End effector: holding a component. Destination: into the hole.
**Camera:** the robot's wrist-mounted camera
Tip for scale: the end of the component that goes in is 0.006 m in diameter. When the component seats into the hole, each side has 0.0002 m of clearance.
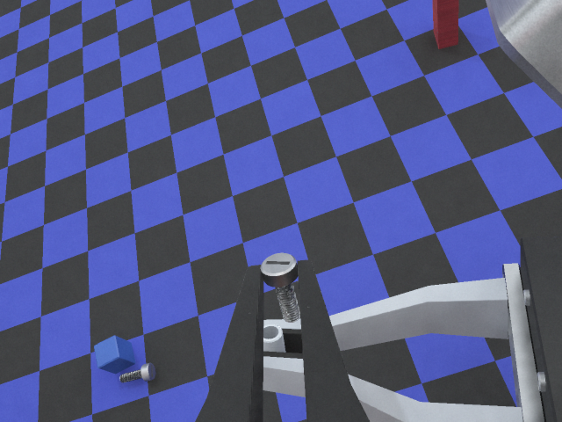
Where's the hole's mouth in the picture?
[269, 332]
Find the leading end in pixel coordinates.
[292, 316]
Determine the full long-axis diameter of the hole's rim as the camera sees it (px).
18 px
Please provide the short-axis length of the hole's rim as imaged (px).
13 px
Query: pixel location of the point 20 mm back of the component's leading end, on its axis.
[279, 269]
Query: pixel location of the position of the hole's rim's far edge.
[269, 326]
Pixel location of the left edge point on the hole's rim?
[260, 334]
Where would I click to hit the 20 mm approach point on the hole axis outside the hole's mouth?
[262, 288]
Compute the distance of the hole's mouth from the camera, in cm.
18.2 cm
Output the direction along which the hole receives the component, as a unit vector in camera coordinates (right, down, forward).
[0.12, 0.86, 0.50]
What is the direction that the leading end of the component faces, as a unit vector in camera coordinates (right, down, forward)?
[0.21, 0.84, 0.50]
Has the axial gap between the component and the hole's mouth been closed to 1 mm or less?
no
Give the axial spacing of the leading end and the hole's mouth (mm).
11.5 mm
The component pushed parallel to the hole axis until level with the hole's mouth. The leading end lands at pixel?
[295, 341]
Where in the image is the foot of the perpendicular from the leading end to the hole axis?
[265, 308]
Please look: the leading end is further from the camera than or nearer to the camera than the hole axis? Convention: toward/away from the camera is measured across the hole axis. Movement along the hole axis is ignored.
nearer
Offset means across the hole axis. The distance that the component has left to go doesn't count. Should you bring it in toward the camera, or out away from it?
Out away from it
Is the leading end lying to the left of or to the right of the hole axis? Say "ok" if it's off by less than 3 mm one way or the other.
right
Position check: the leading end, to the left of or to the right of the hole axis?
right
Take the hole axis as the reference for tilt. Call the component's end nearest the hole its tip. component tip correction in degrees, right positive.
-5
